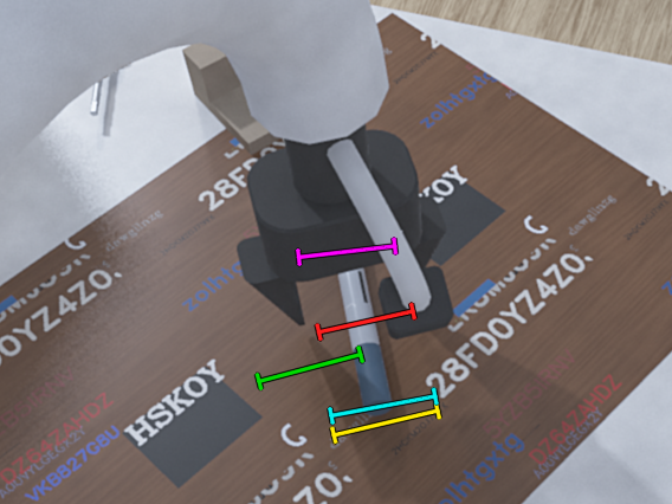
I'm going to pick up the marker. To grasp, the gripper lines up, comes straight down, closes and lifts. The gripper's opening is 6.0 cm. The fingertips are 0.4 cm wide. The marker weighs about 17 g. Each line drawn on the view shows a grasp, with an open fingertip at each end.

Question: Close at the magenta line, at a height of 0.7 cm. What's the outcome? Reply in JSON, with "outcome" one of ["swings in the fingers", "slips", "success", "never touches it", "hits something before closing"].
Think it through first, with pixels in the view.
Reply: Open fingertips: (298, 257) and (394, 246)
Way in: clear.
The fingers overlap it by 0.9 cm from their tips.
Width at the pads: 1.5 cm
Once gripped, the pads press on it about 5° from head-on.
Weight: about 17 g
Center of mass: (358, 309), 4.6 cm horizontally from the middle of where it's gripped
The pads can hold that.
Answer: {"outcome": "success"}
